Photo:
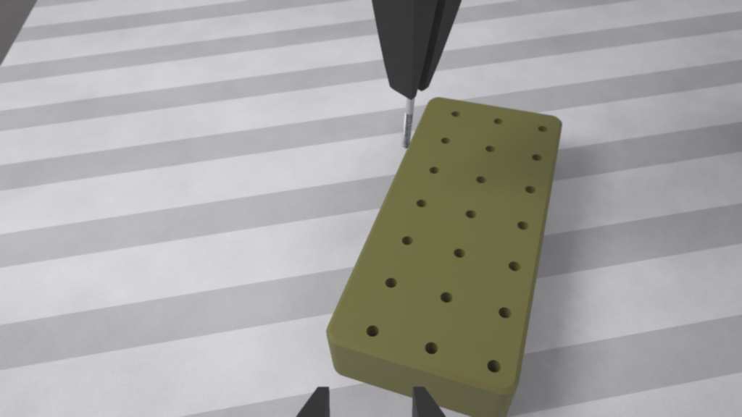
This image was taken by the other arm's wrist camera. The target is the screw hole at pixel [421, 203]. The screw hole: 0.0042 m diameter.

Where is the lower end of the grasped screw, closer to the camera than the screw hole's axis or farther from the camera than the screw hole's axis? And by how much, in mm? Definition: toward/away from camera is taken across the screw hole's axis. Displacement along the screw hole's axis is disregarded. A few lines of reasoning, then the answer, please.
Bottom at (405, 146), screw hole at (421, 203)
Gap along the axis ≈ 23.3 mm
Pushed straight in, it lands at (405, 190)
Its miss has a component of 13.1 px farther from the camera
Scale that way ≈ 1.8 px/mm
Offset = 13.1 / 1.8 = 7.3 mm
=> 7.3 mm farther
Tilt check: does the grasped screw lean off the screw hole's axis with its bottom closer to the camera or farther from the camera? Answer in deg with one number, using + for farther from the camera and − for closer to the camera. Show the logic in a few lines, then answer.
If it were straight, the grasped screw would be seen about 49° from end-on
It's seen about 55° from end-on
Its back end leans 55 - 49 = 6° farther from the camera, so its bottom points closer to the camera
=> -6
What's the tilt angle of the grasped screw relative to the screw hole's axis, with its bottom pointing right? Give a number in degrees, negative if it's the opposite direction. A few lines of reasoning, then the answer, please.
Bottom at (405, 146)
10 mm back along its center line: (407, 124)
If it were straight, that would be at (405, 125)
The difference has a component of 2.3 px right
At about 2.77 px/mm, that's 2.3 / 2.77 = 0.8 mm
Its back end leans asin(0.8 / 10) = 5° that way, so its bottom points left
=> -5
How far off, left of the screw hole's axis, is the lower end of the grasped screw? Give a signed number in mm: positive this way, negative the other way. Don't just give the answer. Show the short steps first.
Bottom at (405, 146), screw hole at (421, 203)
Gap along the axis ≈ 23.3 mm
Pushed straight in, it lands at (405, 190)
Its miss has a component of 16.3 px left
Scale that way ≈ 2.49 px/mm
Offset = 16.3 / 2.49 = 6.5 mm
=> 6.5
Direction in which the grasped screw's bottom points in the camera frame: [-0.05, 0.75, 0.66]
